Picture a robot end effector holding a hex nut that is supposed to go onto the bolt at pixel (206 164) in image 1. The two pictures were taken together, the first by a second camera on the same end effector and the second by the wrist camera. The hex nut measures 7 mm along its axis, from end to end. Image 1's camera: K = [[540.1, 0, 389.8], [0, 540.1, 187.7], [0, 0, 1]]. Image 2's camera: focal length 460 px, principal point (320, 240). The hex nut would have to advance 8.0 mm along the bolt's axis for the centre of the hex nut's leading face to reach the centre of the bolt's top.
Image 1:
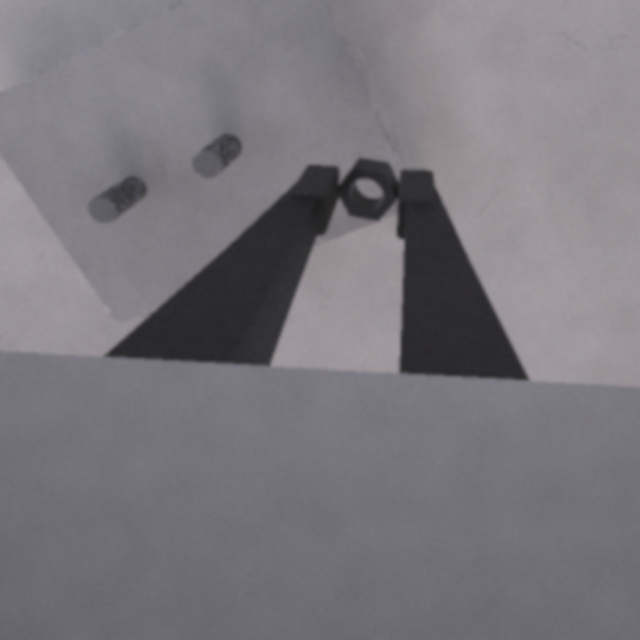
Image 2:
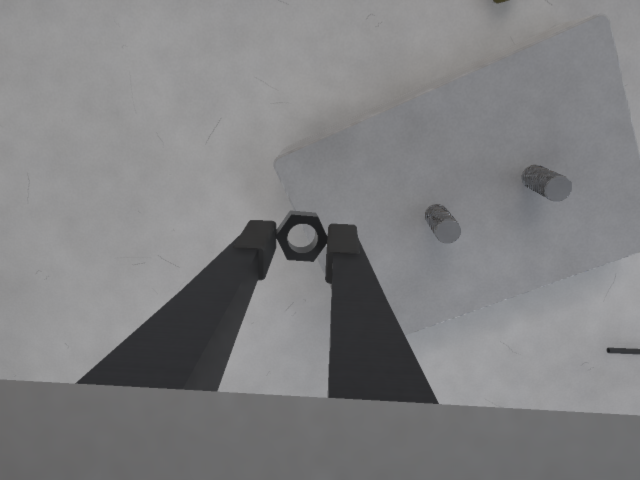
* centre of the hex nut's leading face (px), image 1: (372, 183)
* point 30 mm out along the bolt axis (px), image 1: (154, 206)
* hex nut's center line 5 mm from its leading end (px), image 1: (367, 191)
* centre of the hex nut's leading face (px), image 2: (300, 233)
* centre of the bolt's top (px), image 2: (448, 231)
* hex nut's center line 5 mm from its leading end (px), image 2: (302, 237)
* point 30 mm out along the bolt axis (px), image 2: (476, 271)
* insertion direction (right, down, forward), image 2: [0.04, -0.33, 0.94]
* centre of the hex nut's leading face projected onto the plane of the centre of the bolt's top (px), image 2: (302, 224)
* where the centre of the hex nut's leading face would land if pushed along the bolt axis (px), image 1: (374, 173)
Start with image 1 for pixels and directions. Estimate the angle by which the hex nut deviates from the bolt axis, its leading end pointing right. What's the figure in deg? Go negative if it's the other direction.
9
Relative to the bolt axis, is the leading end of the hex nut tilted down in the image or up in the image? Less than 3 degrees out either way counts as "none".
up
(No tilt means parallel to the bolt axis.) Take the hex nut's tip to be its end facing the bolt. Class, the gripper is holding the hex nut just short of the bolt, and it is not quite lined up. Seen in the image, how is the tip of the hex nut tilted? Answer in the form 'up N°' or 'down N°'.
up 6°
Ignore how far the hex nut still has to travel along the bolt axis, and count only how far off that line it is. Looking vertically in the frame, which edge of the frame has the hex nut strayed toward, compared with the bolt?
The bottom edge
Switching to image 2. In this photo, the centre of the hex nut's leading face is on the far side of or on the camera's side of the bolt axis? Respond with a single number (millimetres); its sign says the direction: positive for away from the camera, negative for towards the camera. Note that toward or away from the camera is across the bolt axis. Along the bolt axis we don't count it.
-13
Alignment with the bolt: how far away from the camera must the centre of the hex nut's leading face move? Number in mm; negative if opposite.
13
